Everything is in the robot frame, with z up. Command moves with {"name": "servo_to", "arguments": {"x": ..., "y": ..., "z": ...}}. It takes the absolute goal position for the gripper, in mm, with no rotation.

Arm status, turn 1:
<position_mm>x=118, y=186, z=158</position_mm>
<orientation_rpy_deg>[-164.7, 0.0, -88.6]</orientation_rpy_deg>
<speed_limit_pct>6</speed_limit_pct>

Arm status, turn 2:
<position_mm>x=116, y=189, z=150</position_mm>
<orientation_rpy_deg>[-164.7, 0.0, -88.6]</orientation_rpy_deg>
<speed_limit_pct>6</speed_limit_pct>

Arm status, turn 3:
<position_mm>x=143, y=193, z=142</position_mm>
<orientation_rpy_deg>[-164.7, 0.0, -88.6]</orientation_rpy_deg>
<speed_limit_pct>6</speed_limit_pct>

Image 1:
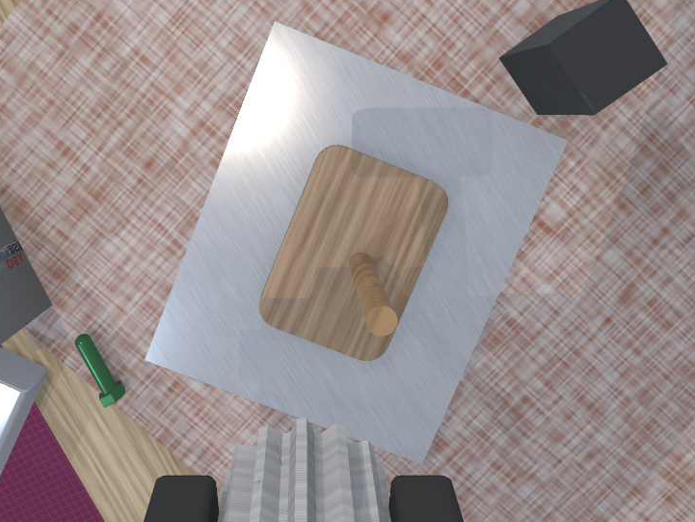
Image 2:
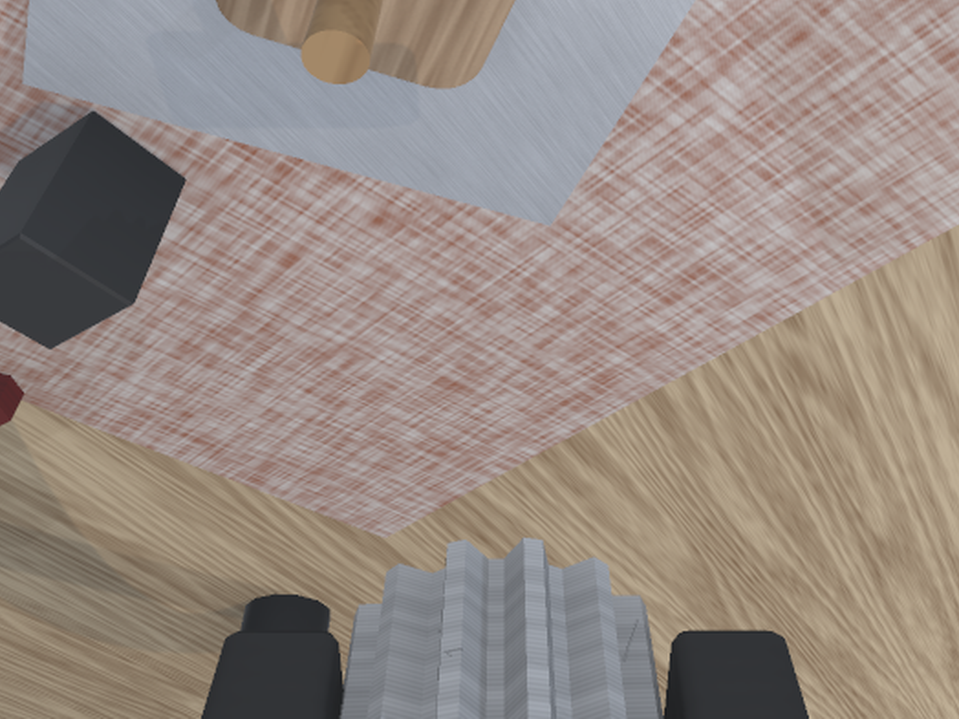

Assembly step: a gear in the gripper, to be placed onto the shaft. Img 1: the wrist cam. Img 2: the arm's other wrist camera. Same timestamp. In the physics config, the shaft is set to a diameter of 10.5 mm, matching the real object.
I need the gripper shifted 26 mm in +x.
{"name": "servo_to", "arguments": {"x": 169, "y": 193, "z": 142}}
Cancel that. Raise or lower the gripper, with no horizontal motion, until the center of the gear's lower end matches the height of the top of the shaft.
{"name": "servo_to", "arguments": {"x": 143, "y": 193, "z": 70}}
